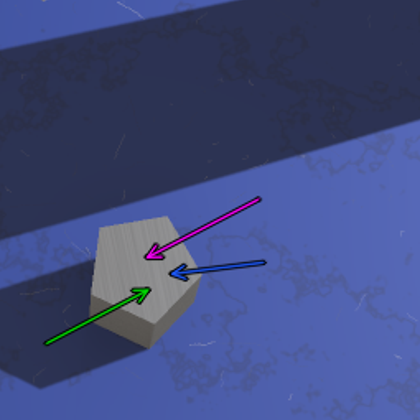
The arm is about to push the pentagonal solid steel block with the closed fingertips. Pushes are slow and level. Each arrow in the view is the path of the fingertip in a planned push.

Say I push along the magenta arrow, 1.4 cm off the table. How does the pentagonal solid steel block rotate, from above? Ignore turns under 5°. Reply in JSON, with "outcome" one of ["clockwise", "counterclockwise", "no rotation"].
{"outcome": "counterclockwise"}

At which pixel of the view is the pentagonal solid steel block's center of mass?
[140, 281]

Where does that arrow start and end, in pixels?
From [258, 199] to [147, 257]
